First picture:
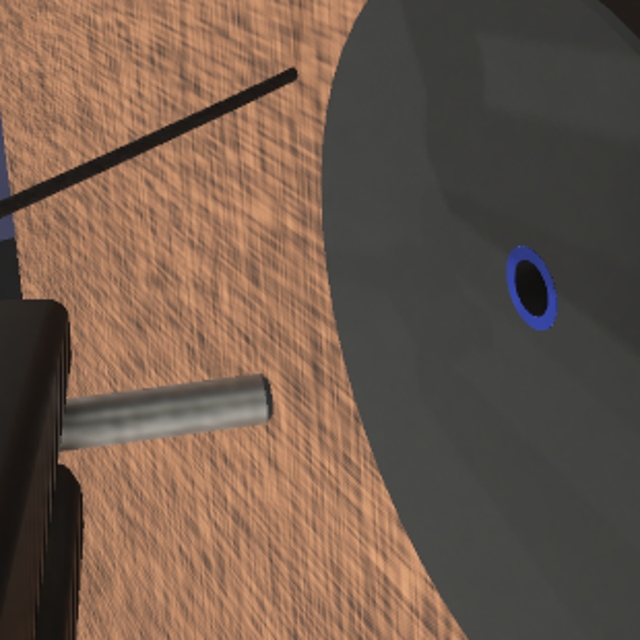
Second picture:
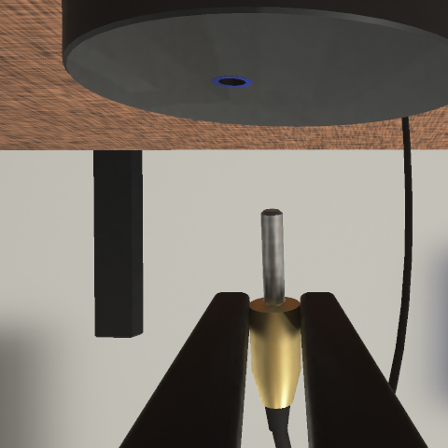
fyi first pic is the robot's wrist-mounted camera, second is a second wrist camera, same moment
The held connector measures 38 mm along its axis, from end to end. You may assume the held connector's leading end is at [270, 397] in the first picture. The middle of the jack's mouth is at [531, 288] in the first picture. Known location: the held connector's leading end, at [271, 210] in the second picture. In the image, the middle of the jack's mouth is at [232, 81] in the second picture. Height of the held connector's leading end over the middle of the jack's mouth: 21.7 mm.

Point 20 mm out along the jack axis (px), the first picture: [312, 347]
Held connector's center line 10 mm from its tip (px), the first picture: [147, 413]
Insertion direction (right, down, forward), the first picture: [0.92, -0.16, 0.34]
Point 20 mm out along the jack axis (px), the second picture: [232, 198]
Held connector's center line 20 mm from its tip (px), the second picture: [274, 314]
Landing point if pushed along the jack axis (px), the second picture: [271, 89]
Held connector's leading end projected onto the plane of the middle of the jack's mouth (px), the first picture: [498, 333]

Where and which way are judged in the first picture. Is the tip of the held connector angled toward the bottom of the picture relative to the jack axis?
Yes

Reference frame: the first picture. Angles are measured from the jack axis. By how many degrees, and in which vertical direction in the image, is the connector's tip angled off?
7° down

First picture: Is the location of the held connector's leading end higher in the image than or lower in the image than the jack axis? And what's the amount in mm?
3 mm lower

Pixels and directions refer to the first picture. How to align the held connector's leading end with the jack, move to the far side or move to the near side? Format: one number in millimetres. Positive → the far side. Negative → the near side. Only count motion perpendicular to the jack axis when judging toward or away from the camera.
-7

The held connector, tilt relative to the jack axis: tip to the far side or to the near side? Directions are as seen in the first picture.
Near side

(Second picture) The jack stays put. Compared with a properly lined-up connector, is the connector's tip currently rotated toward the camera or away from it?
The tip is rotated 15° toward the camera.

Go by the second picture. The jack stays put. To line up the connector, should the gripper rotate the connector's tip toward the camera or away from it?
Rotate the tip 15° away from the camera.

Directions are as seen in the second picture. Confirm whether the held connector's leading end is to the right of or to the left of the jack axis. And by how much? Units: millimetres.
7 mm right

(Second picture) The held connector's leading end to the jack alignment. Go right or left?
Left
